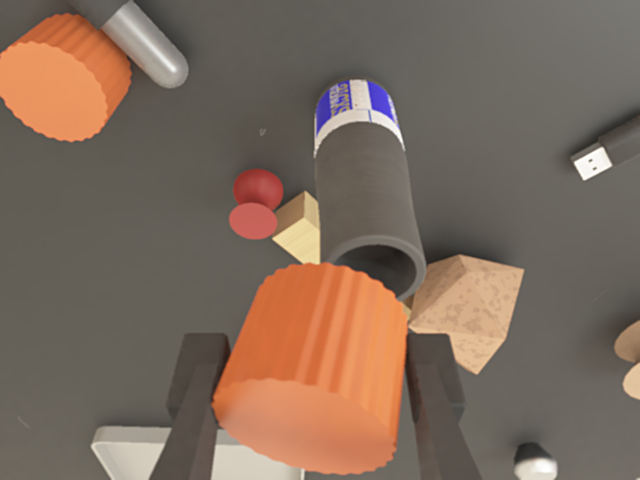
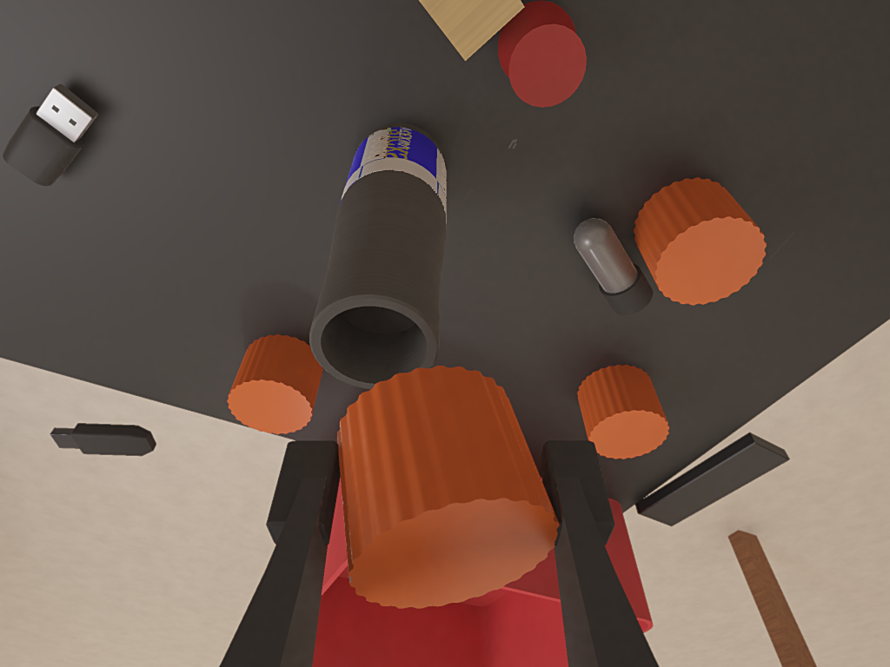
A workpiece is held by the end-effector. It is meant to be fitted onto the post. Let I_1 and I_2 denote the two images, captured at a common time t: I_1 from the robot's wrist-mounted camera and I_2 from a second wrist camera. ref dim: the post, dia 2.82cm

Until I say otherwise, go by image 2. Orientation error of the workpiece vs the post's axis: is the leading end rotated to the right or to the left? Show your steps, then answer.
Leading end at (426, 428)
20 mm back along its center line: (447, 519)
If it were straight, that would be at (423, 521)
The difference has a component of 24.5 px to the right
At about 5.8 px/mm, that's 24.5 / 5.8 = 4.2 mm
Its back end leans asin(4.2 / 20) = 12° that way, so its leading end points to the left
So: left
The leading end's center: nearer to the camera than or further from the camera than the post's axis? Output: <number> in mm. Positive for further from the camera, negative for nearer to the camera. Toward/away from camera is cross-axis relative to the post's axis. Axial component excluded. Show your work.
Image 2: leading end at (426, 428), post at (374, 347)
Image 1: leading end at (330, 317), post at (372, 276)
Let g be the gap along the axis, d the offset away from image 2's camera, and s the offset to the right in image 2
s ≈ 12.2 mm
In image 2 it looks 14.6 mm out along the axis: 0.69 g + 0.72 d - 0.05 s = 14.6
In image 1 it looks 8.4 mm out along the axis: 0.74 g - 0.65 d - 0.18 s = 8.4
Solving: g = 17.8 mm, d = 4.0 mm
So: 4.0
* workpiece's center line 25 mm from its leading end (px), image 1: (304, 420)
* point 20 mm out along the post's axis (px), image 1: (379, 339)
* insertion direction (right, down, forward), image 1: [0.00, -0.68, 0.73]
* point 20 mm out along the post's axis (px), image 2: (363, 419)
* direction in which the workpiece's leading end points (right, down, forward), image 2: [-0.21, -0.65, 0.73]
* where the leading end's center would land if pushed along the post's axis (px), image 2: (428, 365)
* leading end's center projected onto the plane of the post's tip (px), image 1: (328, 261)
